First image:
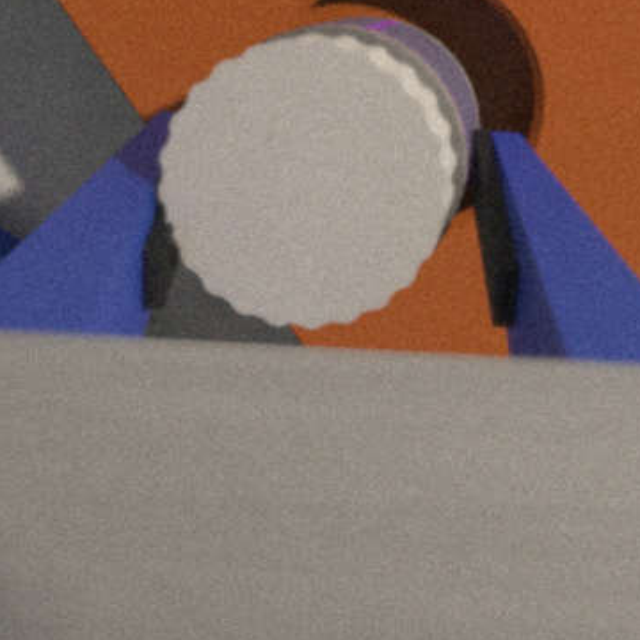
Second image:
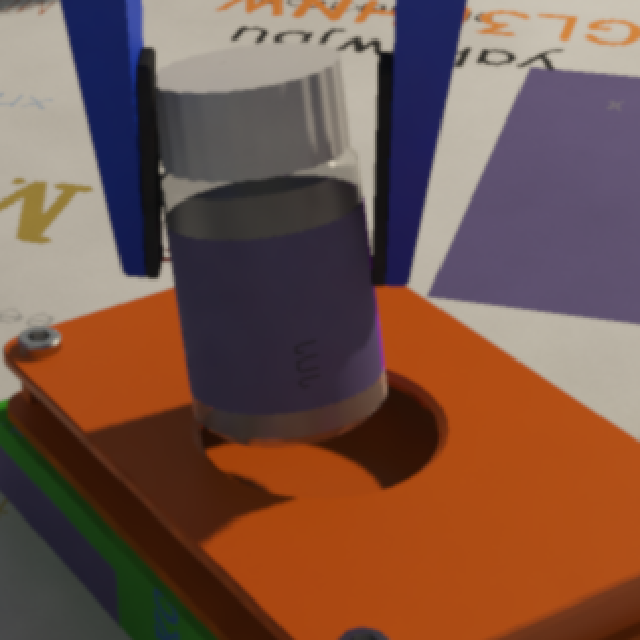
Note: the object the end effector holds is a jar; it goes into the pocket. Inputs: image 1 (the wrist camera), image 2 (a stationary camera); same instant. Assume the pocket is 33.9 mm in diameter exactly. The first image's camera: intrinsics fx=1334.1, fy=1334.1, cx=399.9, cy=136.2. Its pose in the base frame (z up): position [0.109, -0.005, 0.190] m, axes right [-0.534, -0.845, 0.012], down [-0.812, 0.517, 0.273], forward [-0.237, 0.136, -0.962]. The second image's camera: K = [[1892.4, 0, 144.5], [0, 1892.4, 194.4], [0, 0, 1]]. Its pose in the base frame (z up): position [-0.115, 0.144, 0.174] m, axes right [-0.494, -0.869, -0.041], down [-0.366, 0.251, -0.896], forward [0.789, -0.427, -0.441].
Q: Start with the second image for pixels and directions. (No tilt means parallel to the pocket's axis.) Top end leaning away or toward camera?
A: away

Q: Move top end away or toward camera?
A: toward

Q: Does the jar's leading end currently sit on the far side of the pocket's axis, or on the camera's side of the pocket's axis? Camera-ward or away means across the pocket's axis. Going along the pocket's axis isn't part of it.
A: camera's side

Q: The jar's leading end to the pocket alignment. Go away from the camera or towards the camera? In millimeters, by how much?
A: away, 1.9 mm

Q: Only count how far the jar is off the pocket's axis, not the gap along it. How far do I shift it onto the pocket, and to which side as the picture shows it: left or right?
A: 3.9 mm to the right

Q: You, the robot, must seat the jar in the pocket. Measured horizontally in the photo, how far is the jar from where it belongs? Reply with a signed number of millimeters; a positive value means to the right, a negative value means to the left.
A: -3.9 mm
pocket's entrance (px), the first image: (402, 104)
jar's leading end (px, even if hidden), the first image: (371, 124)
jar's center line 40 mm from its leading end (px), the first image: (319, 169)
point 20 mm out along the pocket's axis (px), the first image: (405, 149)
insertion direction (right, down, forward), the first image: [-0.01, -0.27, 0.96]
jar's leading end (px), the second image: (291, 411)
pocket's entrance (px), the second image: (319, 424)
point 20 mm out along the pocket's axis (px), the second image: (319, 300)
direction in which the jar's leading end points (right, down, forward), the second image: [0.15, 0.95, 0.28]
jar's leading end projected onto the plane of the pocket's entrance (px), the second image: (291, 431)
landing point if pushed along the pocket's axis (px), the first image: (371, 118)

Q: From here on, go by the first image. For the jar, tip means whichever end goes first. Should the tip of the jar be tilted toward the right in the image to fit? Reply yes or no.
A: no

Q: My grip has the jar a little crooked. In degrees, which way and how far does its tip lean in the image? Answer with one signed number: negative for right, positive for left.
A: -7°
